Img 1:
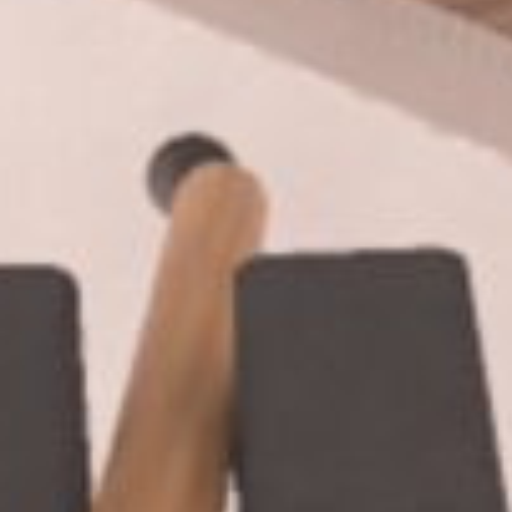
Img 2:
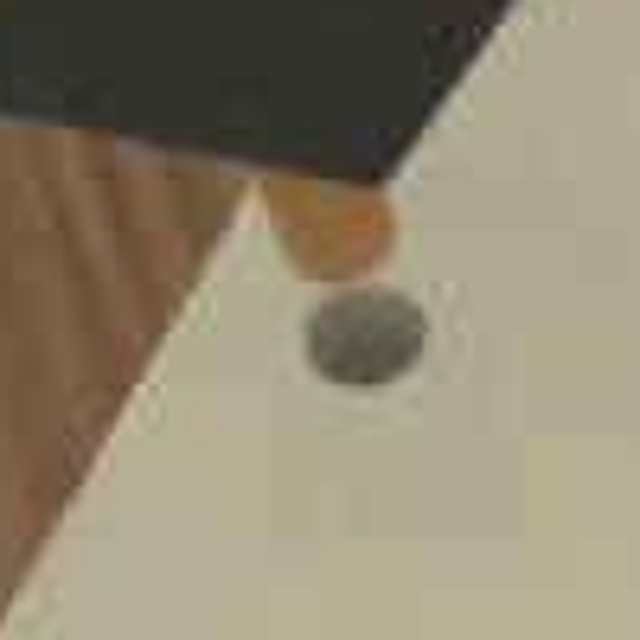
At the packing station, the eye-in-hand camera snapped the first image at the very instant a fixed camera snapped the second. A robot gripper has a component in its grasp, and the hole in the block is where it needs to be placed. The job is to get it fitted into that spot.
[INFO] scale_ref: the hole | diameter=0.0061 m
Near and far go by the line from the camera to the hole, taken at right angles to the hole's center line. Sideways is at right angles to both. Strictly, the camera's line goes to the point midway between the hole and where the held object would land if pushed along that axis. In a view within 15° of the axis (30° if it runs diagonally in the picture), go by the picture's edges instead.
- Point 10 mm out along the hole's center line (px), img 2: (329, 224)
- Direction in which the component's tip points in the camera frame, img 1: [0.08, -0.18, 0.98]
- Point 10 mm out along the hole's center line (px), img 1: (197, 223)
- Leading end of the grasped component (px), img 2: (338, 232)
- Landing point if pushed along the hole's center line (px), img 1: (217, 176)
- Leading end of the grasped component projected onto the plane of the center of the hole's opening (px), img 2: (362, 308)
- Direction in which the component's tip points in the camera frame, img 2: [-0.05, 0.42, 0.91]
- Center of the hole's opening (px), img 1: (193, 179)
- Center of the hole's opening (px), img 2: (365, 335)

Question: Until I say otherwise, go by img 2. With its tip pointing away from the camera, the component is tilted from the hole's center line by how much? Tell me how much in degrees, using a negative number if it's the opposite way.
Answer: 5

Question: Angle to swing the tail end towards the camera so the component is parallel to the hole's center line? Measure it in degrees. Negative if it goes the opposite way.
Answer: -5
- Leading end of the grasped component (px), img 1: (221, 206)
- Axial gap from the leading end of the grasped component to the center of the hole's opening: 7 mm
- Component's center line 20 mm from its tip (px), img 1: (200, 313)

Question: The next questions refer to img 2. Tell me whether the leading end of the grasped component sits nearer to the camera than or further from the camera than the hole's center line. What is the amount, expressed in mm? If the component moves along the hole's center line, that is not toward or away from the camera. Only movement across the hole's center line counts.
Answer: Further, 2 mm
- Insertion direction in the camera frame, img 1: [-0.02, -0.18, 0.98]
